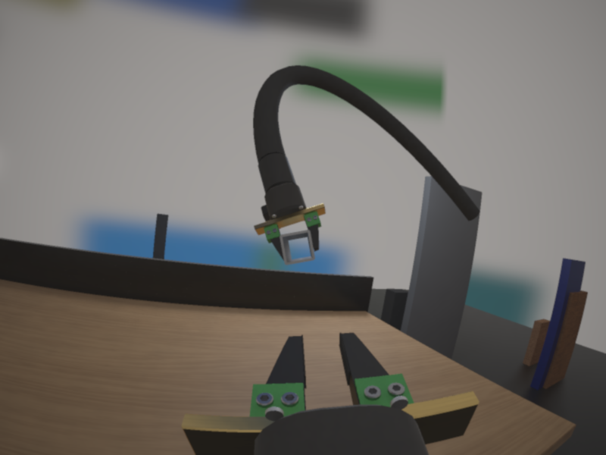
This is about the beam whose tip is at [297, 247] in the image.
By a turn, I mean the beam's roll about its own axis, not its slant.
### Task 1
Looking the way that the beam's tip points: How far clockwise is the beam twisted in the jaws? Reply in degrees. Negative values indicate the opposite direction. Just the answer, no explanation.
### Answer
-8

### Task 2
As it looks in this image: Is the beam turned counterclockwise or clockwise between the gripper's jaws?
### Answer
Clockwise
